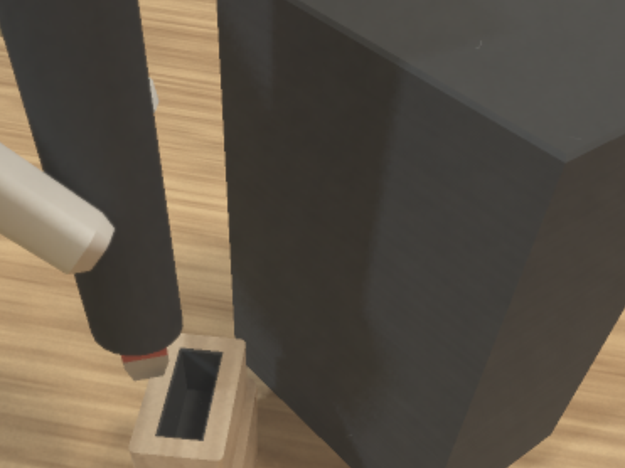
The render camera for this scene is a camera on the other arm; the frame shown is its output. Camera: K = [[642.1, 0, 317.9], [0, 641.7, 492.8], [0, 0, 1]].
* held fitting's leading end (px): (141, 348)
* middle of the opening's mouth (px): (190, 391)
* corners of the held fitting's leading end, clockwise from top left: (119, 322), (147, 317), (164, 375), (134, 381)
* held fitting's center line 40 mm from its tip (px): (87, 103)
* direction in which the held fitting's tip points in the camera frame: [-0.07, 0.55, 0.83]
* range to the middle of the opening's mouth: 12.2 cm
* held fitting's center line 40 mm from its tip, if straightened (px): (87, 103)
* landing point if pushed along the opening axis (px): (149, 386)

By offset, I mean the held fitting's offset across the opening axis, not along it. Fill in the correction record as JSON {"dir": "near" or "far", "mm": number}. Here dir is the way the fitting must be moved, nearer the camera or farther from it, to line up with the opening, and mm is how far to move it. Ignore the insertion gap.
{"dir": "near", "mm": 3}

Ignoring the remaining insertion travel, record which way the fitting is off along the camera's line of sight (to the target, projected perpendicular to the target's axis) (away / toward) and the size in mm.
Away, 3 mm

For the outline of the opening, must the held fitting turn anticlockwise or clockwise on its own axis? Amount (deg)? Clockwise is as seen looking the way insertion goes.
clockwise, 23°

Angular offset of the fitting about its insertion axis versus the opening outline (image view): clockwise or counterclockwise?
counterclockwise

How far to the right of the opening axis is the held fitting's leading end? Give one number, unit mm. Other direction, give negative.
-7

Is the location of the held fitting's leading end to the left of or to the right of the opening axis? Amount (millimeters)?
left, 7 mm

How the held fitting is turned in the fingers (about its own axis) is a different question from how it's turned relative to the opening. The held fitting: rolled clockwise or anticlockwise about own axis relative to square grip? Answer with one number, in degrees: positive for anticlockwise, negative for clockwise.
21

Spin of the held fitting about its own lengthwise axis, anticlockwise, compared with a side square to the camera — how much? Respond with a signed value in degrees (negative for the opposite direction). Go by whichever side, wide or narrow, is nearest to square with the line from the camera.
2
